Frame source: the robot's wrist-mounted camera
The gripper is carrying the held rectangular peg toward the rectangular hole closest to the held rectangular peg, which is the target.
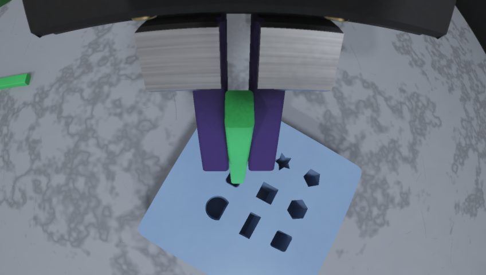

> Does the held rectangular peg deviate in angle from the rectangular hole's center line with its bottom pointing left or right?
right
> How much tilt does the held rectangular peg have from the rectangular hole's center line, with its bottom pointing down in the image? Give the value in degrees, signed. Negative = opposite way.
+4
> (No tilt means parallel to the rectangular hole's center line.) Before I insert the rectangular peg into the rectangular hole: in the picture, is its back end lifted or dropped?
Lifted
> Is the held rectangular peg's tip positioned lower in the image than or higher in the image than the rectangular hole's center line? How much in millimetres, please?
lower, 1 mm
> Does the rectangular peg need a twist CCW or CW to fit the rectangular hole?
It needs a 29° twist CW.
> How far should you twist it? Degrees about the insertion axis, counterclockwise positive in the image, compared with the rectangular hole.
-29
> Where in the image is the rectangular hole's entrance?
x=235, y=176
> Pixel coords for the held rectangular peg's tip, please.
x=237, y=174
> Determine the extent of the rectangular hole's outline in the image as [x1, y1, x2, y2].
[224, 164, 246, 187]
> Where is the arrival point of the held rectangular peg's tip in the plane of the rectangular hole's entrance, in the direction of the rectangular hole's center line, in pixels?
x=235, y=177
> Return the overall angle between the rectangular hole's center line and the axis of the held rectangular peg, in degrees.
7°
